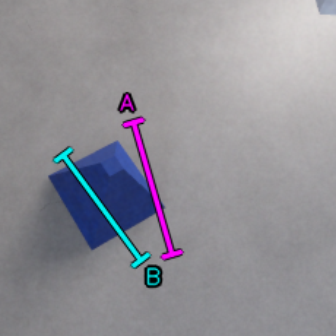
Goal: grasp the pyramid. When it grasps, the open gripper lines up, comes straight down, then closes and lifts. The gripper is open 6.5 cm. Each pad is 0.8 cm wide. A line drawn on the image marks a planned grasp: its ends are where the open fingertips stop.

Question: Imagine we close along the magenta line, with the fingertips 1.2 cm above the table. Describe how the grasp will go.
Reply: It slips out as the fingers close.
